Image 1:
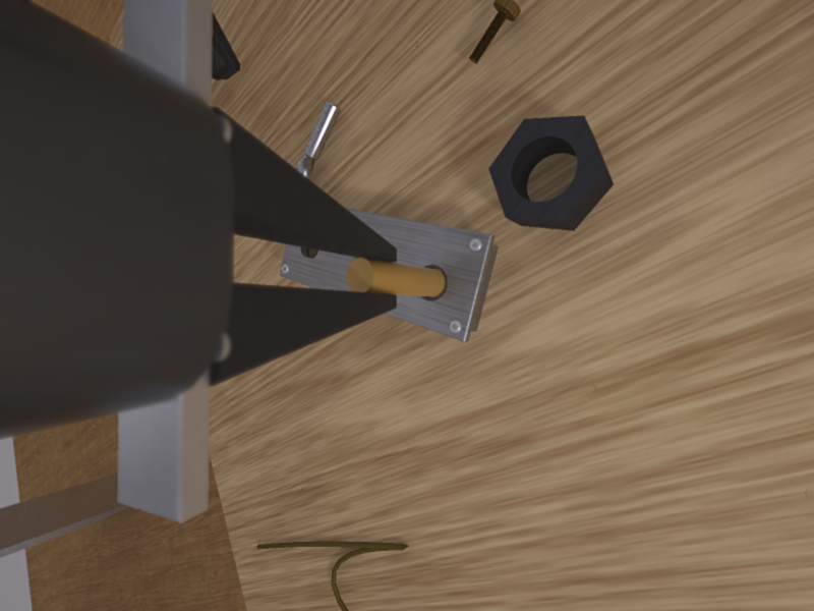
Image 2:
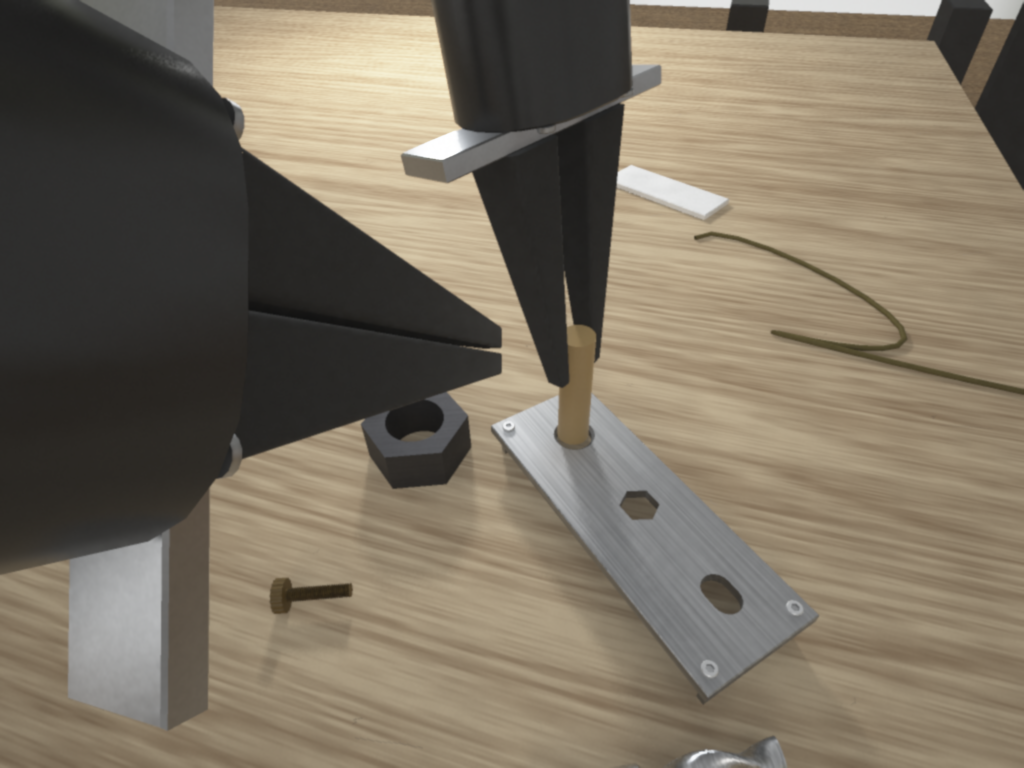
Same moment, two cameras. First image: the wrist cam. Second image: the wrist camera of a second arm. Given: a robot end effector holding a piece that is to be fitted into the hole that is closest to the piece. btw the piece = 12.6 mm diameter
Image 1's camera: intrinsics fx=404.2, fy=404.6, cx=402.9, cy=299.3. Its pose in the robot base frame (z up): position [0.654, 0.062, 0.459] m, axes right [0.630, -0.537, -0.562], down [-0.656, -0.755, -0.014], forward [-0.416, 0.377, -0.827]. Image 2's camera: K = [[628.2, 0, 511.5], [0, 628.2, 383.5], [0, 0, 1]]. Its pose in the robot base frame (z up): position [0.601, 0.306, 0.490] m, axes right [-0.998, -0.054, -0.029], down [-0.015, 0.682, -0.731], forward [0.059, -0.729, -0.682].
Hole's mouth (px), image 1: (431, 282)
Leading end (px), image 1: (432, 282)
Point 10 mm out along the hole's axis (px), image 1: (419, 281)
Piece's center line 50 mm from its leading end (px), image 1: (361, 275)
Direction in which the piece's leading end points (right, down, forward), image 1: [0.56, 0.01, 0.83]
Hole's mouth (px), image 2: (574, 434)
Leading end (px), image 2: (572, 433)
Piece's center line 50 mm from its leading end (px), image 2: (578, 338)
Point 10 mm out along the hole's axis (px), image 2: (575, 417)
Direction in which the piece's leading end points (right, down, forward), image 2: [0.03, 0.73, 0.68]
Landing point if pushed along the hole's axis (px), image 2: (572, 433)
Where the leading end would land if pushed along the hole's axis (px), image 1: (432, 282)
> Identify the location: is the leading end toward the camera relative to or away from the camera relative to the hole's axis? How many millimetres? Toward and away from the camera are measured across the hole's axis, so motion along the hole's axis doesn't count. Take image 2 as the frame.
0 mm
